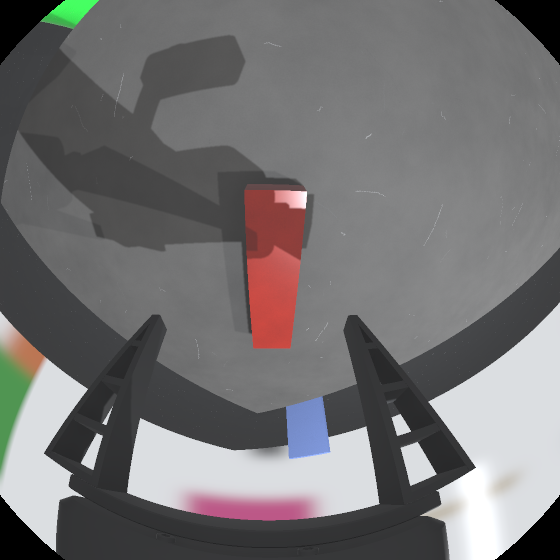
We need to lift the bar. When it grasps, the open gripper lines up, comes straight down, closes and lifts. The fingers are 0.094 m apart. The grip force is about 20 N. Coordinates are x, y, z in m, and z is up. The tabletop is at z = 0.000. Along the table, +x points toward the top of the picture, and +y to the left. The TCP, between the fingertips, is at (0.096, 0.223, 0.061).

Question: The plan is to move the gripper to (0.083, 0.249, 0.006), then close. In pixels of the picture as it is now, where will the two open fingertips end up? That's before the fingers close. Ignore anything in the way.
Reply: (165, 281) and (287, 280)

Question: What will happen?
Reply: A finger hits the bar on the way in.

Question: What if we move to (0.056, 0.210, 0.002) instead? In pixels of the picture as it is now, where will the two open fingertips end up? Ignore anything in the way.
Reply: (219, 303) and (333, 302)

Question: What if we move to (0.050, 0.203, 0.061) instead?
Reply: (216, 370) and (358, 366)

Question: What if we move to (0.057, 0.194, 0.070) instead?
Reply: (227, 378) and (377, 371)

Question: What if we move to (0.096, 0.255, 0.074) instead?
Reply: (109, 337) and (284, 348)
